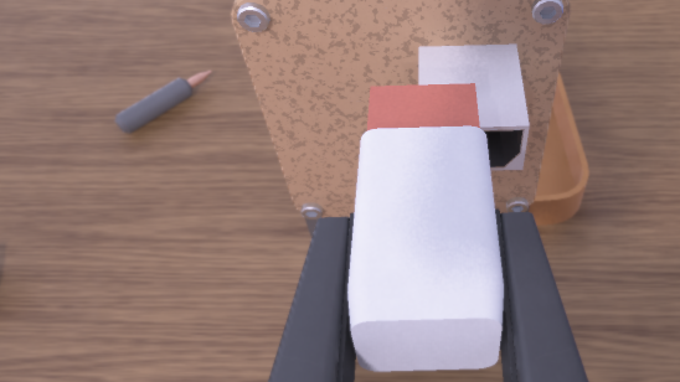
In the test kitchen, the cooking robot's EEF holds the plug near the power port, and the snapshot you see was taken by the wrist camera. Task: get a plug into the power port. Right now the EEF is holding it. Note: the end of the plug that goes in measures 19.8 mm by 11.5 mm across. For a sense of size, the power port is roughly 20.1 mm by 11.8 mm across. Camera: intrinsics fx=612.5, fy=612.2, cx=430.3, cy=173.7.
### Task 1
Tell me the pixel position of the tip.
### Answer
(423, 107)
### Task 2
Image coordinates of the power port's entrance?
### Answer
(473, 150)
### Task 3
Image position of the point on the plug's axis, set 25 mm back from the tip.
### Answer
(425, 205)
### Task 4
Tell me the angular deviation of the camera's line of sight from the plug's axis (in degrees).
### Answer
41
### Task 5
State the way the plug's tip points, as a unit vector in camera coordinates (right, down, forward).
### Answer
[-0.02, -0.73, 0.68]
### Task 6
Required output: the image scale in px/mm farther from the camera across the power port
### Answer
3.0
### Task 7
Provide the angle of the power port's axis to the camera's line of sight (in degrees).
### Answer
50
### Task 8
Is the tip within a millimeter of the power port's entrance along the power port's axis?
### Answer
yes
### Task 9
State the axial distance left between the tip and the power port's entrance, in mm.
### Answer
0.6
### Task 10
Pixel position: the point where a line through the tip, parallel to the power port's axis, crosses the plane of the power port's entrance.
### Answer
(423, 104)
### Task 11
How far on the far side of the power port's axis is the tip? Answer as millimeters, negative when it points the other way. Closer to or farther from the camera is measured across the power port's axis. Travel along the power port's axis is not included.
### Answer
-14.4
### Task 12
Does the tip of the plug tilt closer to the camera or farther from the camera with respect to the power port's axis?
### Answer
farther
